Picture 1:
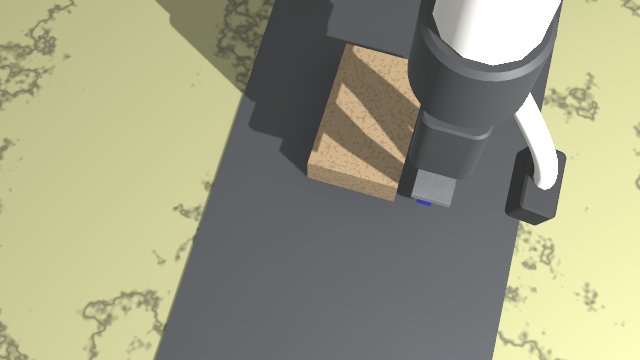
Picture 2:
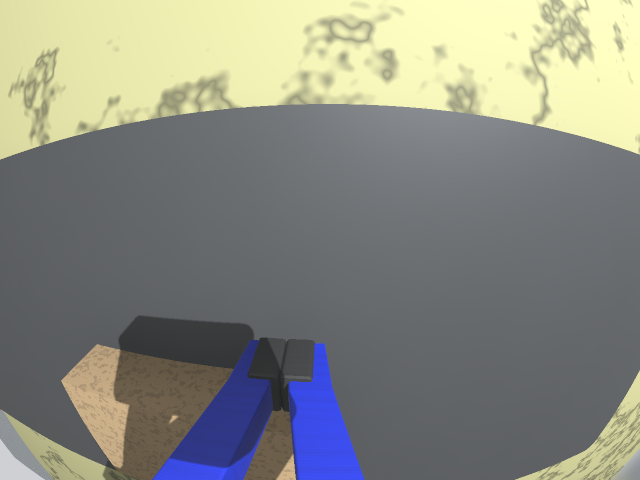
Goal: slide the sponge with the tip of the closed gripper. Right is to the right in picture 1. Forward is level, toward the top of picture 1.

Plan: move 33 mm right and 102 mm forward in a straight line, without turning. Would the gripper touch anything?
No.
